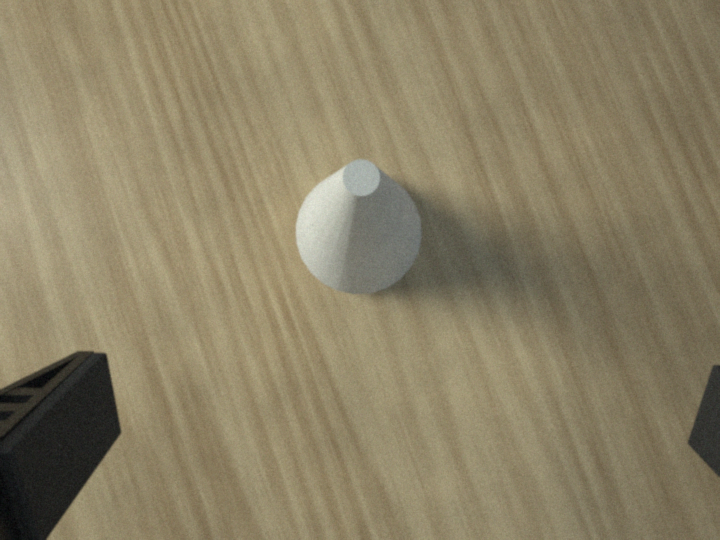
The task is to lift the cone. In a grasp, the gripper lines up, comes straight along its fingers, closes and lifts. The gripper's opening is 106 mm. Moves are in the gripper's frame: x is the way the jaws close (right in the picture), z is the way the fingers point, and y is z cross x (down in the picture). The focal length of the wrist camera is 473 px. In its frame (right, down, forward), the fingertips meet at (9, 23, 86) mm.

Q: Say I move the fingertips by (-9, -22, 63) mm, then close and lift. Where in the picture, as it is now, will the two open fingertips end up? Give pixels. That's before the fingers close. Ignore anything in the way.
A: (179, 198) and (543, 206)

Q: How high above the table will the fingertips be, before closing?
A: 70 mm

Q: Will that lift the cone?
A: Yes

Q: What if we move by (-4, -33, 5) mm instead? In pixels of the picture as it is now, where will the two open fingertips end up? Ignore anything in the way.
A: (73, 209) and (704, 223)

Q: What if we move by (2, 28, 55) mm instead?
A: (222, 364) and (561, 370)

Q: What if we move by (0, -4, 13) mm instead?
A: (143, 339) and (661, 350)

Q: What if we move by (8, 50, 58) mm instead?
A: (248, 417) and (566, 423)

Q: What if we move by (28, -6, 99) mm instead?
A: (317, 223) and (599, 230)

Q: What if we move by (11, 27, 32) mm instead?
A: (233, 410) and (632, 417)
